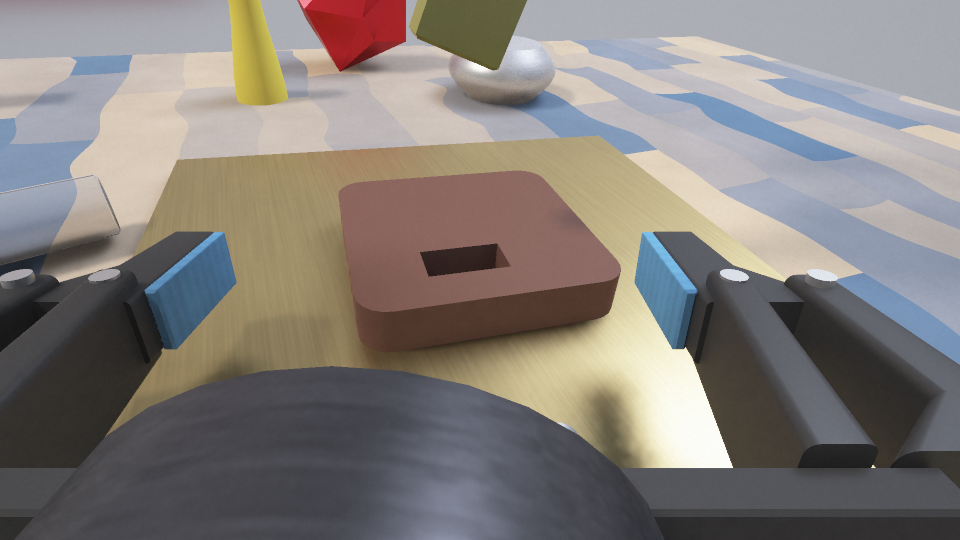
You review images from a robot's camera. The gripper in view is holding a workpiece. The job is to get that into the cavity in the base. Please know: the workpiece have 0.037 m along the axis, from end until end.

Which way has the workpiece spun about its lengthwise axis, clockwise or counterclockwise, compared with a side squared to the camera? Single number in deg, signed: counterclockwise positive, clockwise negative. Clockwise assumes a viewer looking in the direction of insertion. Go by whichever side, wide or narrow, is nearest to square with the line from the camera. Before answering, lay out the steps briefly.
Across its tip, its midline runs from [414, 35] to [487, 66]
Square to the camera, that would run from [414, 33] to [489, 68]
So it's rolled about 15° counterclockwise
So: +15
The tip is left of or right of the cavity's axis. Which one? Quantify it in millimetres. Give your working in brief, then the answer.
Tip at [452, 51], cavity at [464, 259]
Gap along the axis ≈ 47.9 mm
Pushed straight in, it lands at [448, 227]
Its miss has a component of 17.2 px left
Scale that way ≈ 3.61 px/mm
Offset = 17.2 / 3.61 = 4.8 mm
So: 4.8 mm left
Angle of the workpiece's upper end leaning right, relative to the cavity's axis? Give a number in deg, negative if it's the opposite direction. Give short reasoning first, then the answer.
Tip at [452, 51]
10 mm back along its center line: [468, 7]
If it were straight, that would be at [453, 4]
The difference has a component of 15.3 px right
At about 4.43 px/mm, that's 15.3 / 4.43 = 3.5 mm
Its upper end leans asin(3.5 / 10) = 20° that way, so its tip points left
So: +20
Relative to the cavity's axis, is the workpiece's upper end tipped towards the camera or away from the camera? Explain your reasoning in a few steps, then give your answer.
If it were straight, the workpiece would be seen about 78° from end-on
It's seen about 85° from end-on
Its upper end leans 85 - 78 = 7° away from the camera, so its tip points towards the camera
So: away
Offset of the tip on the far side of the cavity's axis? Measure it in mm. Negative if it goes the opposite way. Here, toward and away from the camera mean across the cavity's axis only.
+16.4
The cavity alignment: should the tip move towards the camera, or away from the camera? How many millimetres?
16.4 mm towards
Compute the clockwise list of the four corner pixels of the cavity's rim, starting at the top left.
[419, 252], [497, 243], [511, 266], [428, 276]
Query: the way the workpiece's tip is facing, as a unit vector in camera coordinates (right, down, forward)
[-0.39, 0.81, 0.43]
